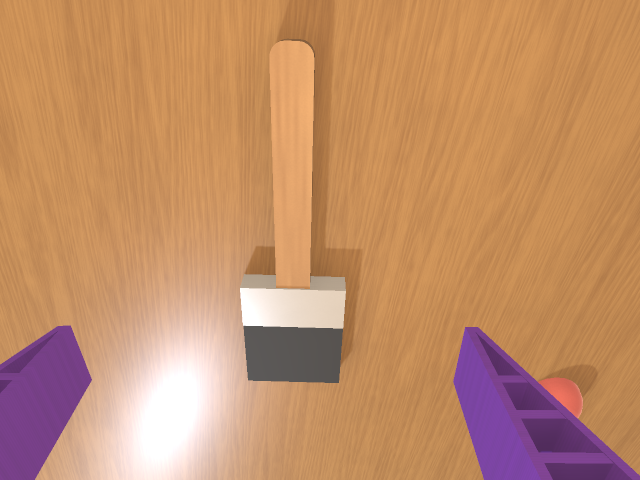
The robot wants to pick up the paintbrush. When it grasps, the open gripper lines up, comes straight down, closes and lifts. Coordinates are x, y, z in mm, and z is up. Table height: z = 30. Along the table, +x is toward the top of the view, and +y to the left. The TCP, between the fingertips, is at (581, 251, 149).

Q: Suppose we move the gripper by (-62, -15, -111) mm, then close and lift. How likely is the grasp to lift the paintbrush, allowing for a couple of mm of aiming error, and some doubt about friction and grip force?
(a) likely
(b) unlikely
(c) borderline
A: b

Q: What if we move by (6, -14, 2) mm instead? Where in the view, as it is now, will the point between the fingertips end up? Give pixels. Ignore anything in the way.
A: (331, 344)

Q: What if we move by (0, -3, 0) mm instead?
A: (281, 354)
